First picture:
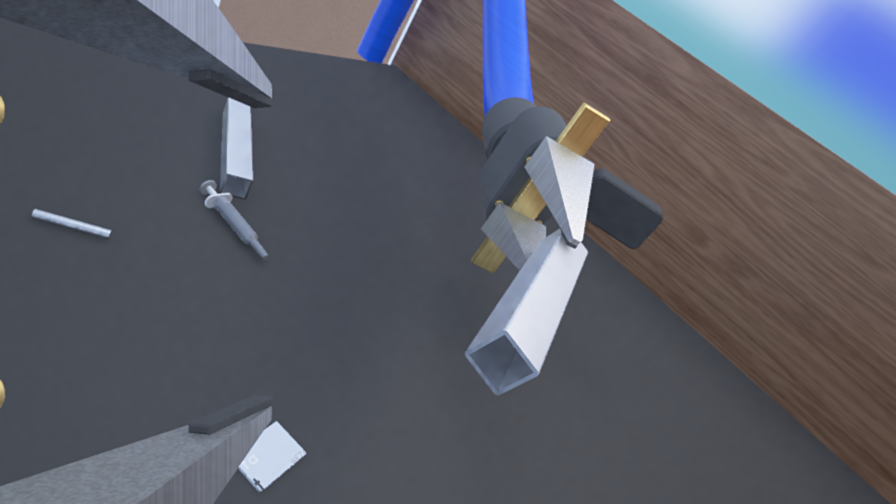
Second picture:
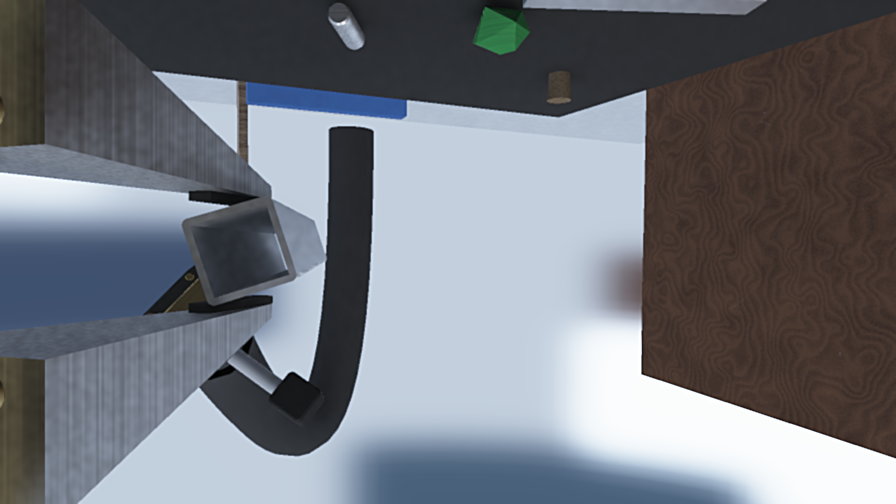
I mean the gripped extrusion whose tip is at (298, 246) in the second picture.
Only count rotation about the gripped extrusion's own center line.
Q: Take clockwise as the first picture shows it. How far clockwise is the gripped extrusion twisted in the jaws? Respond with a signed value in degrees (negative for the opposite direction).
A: +18

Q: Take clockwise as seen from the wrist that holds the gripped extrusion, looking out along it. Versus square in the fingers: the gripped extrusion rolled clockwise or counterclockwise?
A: Counterclockwise
